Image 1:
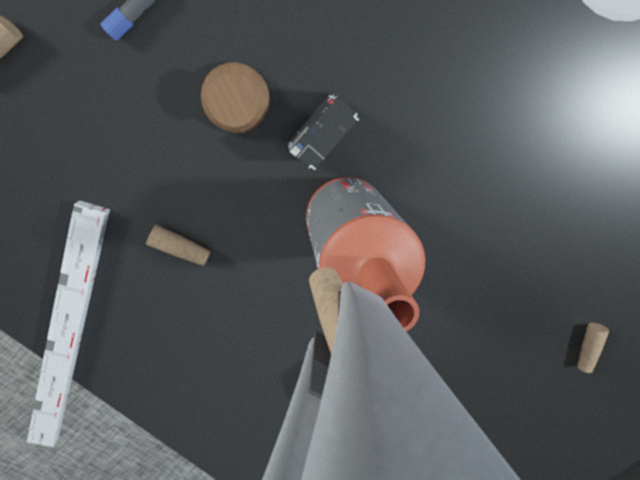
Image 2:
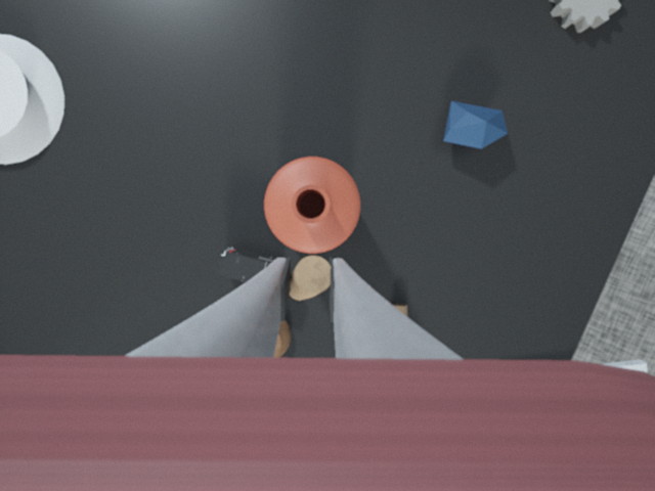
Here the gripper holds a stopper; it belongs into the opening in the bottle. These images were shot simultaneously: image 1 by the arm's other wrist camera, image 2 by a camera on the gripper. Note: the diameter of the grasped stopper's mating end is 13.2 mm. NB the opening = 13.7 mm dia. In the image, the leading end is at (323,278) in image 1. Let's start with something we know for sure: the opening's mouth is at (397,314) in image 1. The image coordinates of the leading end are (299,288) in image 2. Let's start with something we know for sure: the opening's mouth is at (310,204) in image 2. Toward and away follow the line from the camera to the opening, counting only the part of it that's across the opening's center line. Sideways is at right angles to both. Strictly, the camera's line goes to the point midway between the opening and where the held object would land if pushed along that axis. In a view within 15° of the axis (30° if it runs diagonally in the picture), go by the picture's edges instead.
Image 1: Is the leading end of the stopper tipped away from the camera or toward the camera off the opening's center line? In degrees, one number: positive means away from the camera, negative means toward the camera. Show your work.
Leading end at (323,278)
10 mm back along its center line: (331,297)
If it were straight, that would be at (326,290)
The difference has a component of 8.8 px away from the camera
At about 2.58 px/mm, that's 8.8 / 2.58 = 3.4 mm
Its back end leans asin(3.4 / 10) = 20° that way, so its leading end points toward the camera
Answer: -20
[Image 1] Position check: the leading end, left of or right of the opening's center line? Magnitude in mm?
Left, 21.0 mm
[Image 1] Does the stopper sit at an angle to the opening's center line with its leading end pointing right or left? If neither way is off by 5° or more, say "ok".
ok
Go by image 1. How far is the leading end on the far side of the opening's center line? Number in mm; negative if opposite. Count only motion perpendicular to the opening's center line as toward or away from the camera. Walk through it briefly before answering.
Leading end at (323,278), opening at (397,314)
Gap along the axis ≈ 7.7 mm
Pushed straight in, it lands at (320,269)
Its miss has a component of 70.8 px toward the camera
Scale that way ≈ 2.25 px/mm
Offset = 70.8 / 2.25 = 31.5 mm
Answer: -31.5
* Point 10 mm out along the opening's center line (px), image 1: (404,328)
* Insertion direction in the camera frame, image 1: [-0.10, -0.35, 0.93]
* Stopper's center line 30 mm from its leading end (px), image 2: (310,277)
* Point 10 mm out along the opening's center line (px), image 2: (310,203)
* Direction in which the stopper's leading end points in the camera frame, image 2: [-0.20, 0.22, 0.95]
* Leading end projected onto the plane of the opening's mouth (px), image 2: (300,285)
